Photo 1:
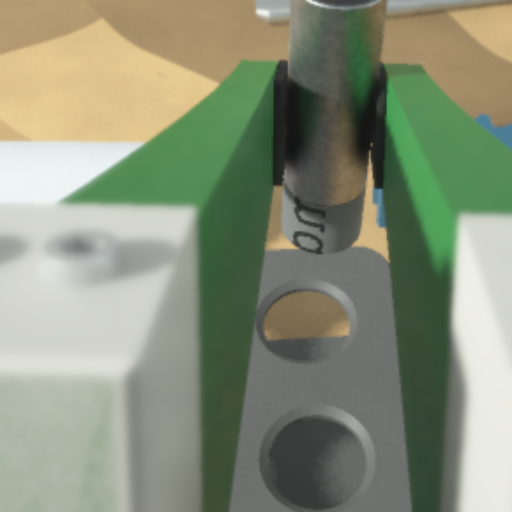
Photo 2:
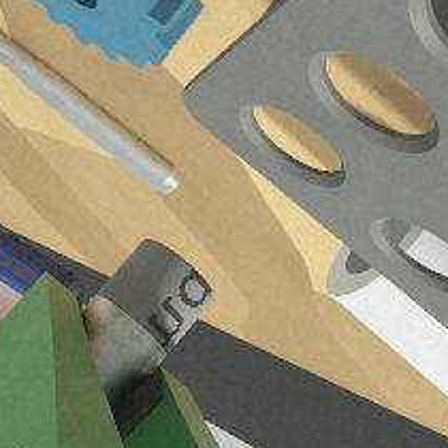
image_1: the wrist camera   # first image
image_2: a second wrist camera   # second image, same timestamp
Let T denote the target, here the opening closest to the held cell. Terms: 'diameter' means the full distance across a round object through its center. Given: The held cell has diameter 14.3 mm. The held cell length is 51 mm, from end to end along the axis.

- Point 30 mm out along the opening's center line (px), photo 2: [182, 292]
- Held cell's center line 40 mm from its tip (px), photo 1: [336, 38]
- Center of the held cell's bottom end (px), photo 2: [180, 267]
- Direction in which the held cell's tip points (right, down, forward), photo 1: [-0.05, 0.81, 0.59]
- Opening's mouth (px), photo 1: [306, 319]
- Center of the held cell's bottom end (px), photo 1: [321, 226]
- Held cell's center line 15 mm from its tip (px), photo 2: [118, 340]
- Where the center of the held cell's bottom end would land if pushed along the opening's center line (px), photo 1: [319, 318]
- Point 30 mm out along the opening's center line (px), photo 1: [306, 216]
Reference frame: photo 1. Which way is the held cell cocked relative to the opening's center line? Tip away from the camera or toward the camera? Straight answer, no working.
Toward
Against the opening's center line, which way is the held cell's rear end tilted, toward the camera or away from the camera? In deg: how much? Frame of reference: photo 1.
Away, 3°
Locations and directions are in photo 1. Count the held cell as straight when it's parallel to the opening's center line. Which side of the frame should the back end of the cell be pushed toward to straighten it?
Left
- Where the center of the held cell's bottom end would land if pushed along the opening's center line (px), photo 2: [278, 136]
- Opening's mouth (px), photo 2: [291, 146]
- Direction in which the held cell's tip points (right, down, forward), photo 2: [0.65, -0.75, 0.15]
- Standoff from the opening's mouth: 27.0 mm
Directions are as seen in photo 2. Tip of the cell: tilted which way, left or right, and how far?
3° to the right
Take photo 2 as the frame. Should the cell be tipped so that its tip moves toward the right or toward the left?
Its tip should move toward the left.
